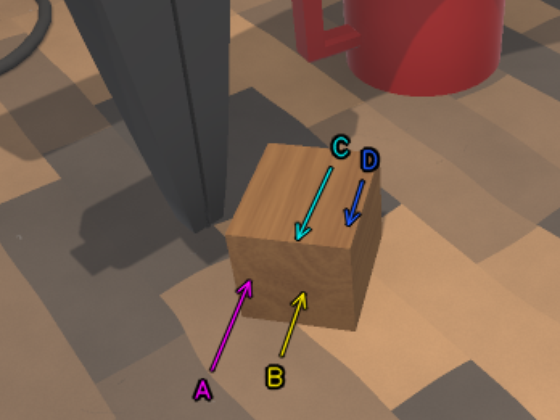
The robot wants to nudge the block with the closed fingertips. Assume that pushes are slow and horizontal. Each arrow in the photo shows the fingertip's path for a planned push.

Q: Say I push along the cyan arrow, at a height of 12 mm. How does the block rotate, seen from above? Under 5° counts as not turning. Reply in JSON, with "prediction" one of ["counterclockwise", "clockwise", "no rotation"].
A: {"prediction": "counterclockwise"}

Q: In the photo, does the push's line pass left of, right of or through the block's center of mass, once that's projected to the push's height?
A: Left of it

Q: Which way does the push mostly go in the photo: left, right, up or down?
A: down

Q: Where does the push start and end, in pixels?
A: From (330, 168) to (297, 238)
